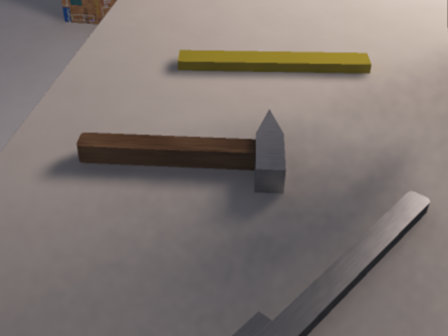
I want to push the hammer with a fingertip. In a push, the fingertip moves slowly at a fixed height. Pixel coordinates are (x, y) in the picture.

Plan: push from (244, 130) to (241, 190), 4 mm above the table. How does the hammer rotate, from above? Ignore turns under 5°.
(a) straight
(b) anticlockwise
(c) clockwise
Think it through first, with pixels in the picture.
In the picture, it goes mostly down.
The center of mass is at (259, 154). Projected to the push's height, it's at (258, 161).
The push's line passes left of the center of mass.
Pushing down, left of the center of mass, turns it counterclockwise.
Answer: b
